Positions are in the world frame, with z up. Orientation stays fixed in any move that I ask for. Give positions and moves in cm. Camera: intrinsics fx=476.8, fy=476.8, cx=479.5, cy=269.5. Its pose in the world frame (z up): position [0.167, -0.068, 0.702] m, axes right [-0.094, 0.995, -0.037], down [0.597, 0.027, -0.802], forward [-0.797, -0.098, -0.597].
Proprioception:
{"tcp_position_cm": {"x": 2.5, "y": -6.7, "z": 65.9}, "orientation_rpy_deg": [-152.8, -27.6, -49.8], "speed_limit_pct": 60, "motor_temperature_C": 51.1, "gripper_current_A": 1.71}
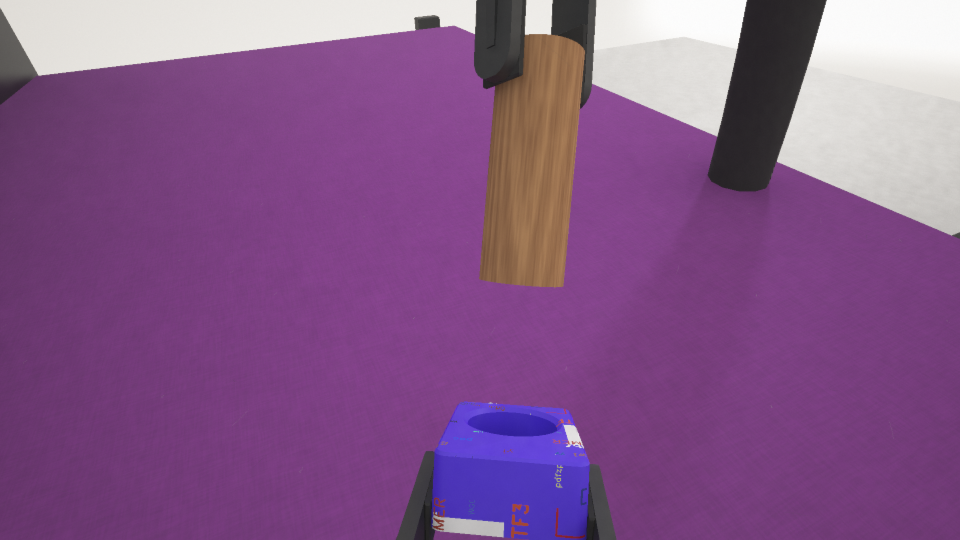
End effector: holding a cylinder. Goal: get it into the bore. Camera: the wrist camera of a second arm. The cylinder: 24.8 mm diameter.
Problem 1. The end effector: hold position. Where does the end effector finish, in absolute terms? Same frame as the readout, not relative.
{"x": 2.5, "y": -6.7, "z": 65.9}
